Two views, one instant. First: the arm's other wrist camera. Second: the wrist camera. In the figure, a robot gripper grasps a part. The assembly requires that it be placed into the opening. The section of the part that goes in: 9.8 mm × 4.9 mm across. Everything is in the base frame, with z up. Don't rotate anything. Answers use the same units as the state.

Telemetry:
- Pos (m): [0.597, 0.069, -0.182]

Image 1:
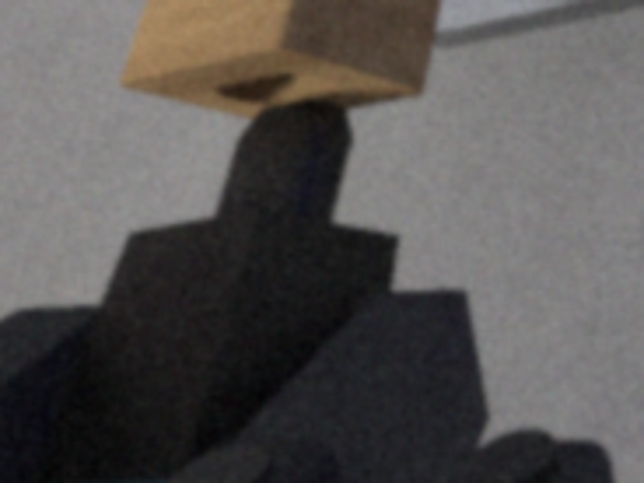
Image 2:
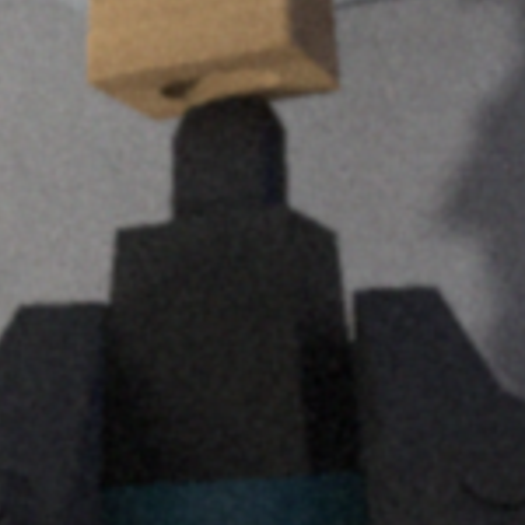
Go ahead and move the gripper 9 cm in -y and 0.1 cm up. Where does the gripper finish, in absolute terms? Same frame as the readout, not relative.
[0.597, -0.021, -0.181]
